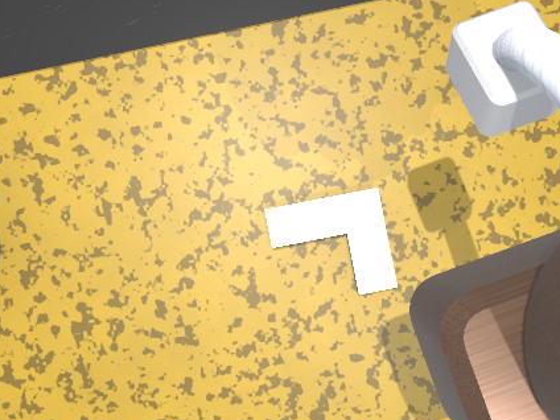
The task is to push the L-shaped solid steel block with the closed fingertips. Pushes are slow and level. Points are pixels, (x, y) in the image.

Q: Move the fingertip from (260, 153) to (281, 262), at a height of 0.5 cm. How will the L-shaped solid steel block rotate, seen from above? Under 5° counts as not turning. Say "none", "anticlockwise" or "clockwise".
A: anticlockwise
